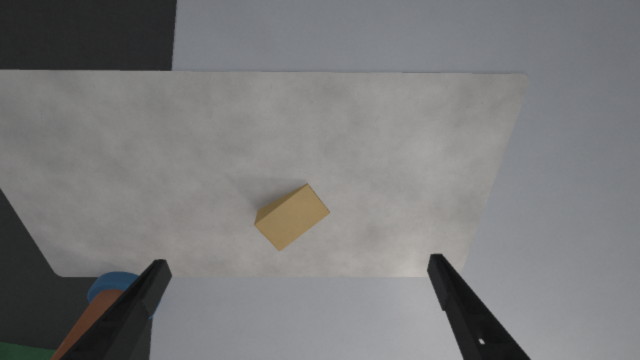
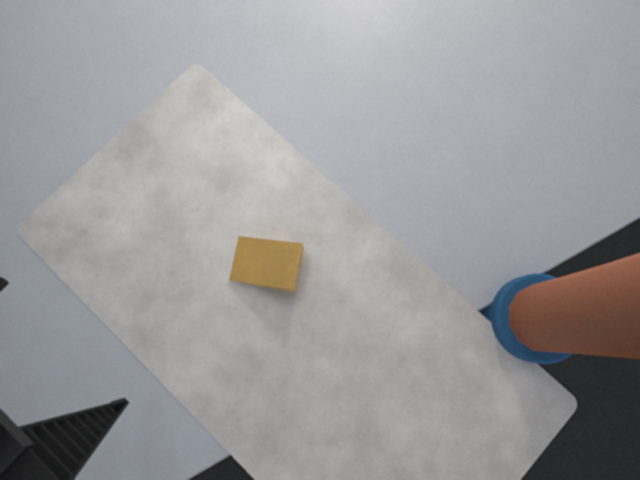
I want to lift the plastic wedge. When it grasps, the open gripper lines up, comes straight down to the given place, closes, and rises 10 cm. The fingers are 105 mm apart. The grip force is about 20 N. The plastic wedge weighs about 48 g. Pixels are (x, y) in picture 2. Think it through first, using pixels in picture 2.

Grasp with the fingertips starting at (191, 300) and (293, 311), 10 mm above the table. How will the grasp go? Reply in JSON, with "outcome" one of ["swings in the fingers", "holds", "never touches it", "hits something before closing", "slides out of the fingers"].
Way in: clear.
Between the pads: nothing. They close 15 mm to the side of it.
Answer: {"outcome": "never touches it"}
